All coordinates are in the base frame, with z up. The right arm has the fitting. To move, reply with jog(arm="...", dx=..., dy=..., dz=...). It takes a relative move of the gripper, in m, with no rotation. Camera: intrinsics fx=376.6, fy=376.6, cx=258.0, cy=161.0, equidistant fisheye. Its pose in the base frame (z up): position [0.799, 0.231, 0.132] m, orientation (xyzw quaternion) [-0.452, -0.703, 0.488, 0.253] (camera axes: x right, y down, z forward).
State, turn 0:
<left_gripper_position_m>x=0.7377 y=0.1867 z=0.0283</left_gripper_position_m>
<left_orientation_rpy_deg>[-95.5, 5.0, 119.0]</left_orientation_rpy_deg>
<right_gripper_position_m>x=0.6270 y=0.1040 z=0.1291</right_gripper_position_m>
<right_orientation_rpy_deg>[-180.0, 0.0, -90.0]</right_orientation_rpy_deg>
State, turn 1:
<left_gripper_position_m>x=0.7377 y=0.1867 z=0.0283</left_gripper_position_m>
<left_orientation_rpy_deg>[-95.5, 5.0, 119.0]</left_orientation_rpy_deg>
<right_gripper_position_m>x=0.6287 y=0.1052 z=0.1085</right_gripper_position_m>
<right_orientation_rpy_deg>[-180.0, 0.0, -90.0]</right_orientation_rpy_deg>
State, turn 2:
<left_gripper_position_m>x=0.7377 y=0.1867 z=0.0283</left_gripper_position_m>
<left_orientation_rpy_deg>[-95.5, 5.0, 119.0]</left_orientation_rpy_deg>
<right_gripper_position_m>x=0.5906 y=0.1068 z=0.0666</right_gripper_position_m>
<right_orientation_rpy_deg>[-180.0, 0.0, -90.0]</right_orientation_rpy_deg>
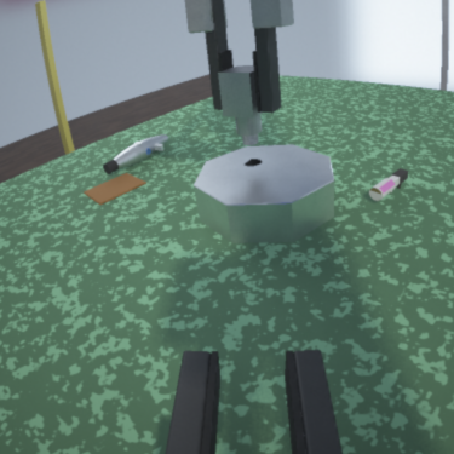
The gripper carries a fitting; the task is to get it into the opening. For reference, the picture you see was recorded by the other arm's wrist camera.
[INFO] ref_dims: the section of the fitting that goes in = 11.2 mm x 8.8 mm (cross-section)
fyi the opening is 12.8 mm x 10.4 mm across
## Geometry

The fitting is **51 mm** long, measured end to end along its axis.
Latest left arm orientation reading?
[-95.5, 5.0, 119.0]
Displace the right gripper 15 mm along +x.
jog(arm="right", dx=0.0150, dy=0.0000, dz=0.0000)
